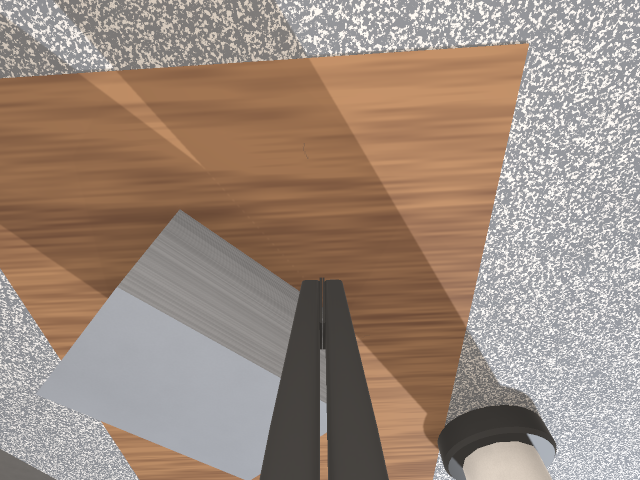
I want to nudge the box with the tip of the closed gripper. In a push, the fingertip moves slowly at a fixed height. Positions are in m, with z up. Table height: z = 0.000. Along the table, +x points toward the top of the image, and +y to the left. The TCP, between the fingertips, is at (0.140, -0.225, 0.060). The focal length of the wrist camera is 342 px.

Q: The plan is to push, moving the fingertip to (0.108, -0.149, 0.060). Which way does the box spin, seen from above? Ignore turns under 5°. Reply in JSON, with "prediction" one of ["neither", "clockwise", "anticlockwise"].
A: {"prediction": "anticlockwise"}
